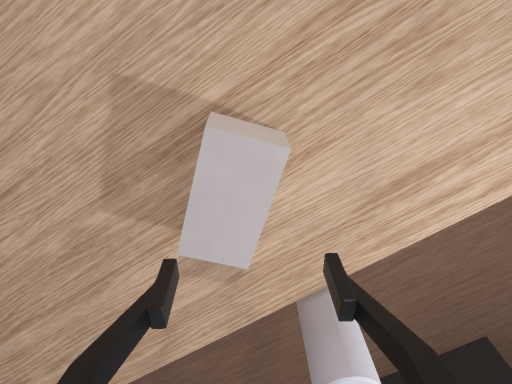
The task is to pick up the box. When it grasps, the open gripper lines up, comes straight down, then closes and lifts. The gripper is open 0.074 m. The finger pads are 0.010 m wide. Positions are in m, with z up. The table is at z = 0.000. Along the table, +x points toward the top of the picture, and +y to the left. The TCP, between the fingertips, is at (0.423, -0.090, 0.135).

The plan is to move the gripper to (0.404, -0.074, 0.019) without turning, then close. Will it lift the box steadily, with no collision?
Yes.
